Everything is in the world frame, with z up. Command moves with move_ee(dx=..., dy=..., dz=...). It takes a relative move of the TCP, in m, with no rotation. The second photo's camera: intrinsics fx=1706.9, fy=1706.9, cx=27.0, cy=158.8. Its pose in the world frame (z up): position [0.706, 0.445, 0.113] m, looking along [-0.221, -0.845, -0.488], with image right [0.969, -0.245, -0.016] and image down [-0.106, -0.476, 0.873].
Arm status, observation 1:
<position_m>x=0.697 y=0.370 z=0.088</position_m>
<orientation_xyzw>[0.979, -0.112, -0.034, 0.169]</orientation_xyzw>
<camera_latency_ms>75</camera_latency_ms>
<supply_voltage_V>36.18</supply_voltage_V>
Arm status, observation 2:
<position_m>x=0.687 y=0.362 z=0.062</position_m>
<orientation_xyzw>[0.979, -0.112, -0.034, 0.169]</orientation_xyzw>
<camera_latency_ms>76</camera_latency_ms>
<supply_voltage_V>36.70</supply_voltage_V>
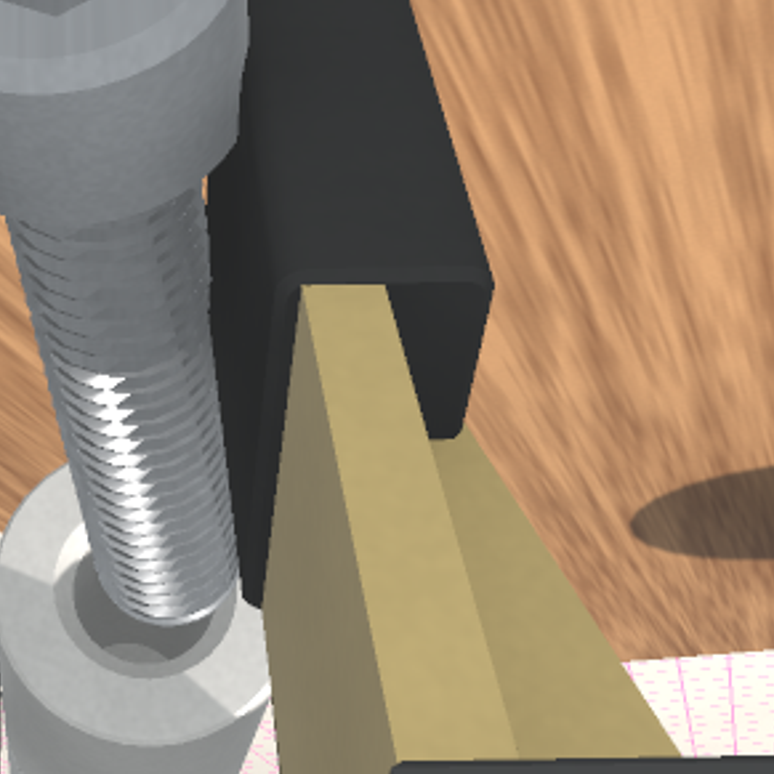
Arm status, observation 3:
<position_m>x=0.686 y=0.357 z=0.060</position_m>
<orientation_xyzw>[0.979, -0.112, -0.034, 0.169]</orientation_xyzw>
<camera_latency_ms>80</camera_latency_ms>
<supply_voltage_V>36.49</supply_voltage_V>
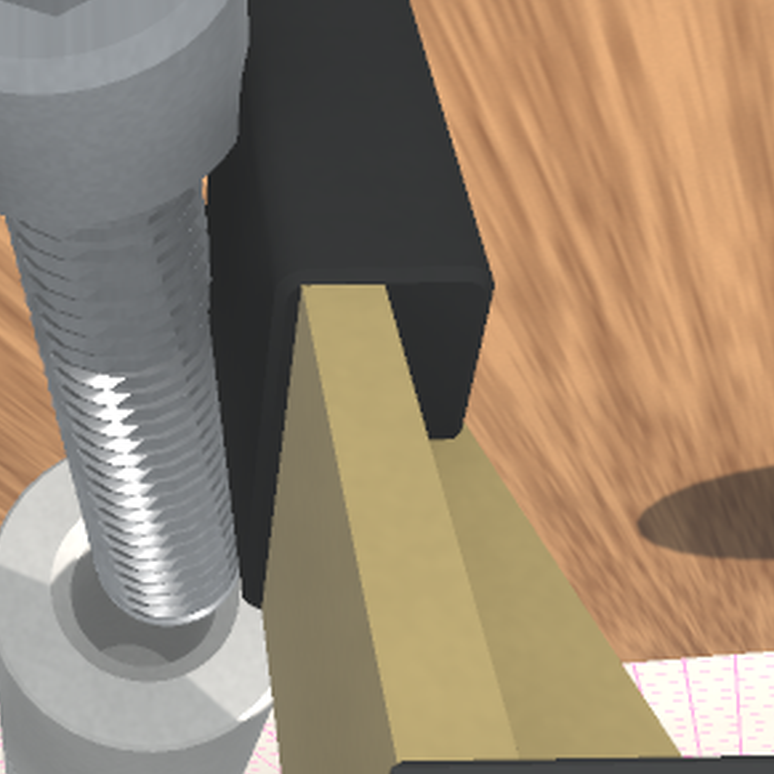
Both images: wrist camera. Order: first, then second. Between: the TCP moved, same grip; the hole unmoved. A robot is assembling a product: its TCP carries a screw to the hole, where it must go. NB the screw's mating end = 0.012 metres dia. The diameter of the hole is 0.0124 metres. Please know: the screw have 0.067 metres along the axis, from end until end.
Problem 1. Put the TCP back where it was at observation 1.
move_ee(dx=0.011, dy=0.013, dz=0.028)
